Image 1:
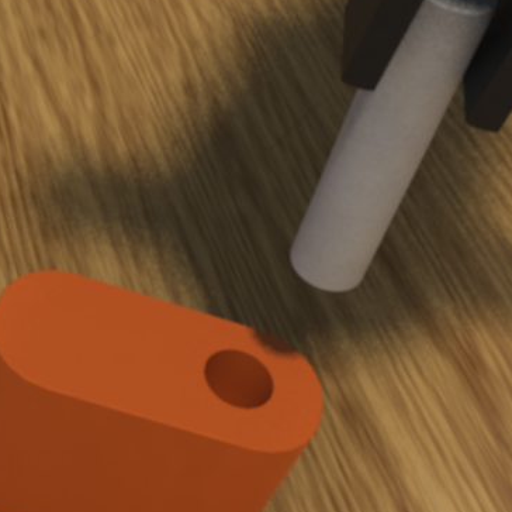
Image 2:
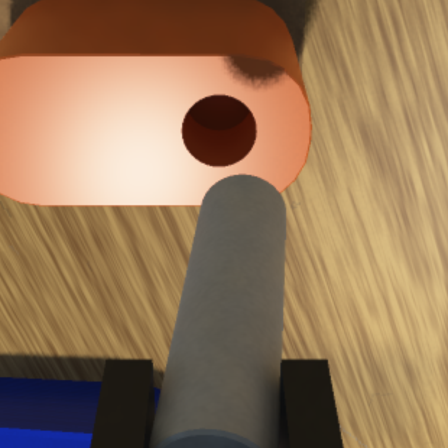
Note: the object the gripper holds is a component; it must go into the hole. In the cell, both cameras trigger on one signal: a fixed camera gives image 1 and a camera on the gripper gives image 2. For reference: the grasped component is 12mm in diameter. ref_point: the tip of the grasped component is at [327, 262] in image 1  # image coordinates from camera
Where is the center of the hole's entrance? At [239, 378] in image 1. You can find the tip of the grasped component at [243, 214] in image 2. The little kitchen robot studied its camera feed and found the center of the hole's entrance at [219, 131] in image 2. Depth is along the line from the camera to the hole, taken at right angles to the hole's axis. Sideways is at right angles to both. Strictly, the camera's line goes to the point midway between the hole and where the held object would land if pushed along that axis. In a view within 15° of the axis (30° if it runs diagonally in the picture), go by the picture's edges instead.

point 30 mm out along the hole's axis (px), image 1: [303, 264]
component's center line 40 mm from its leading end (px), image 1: [421, 56]
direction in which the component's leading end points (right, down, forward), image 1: [-0.20, 0.63, 0.75]
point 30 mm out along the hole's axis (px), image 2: [219, 209]
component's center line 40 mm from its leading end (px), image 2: [220, 399]
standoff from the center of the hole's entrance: 31.8 mm
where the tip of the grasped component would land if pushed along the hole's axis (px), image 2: [238, 130]
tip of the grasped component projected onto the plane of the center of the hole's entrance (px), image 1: [256, 383]
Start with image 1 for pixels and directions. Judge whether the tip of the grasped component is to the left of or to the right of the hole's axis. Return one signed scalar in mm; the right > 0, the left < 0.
3.0
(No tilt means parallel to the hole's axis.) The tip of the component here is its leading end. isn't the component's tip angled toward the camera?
no
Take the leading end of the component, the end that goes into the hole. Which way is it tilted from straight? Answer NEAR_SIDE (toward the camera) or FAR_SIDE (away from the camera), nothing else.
FAR_SIDE
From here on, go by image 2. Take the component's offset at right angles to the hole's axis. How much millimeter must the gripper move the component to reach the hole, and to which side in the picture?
3.3 mm to the left
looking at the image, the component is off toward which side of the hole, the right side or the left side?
the right side
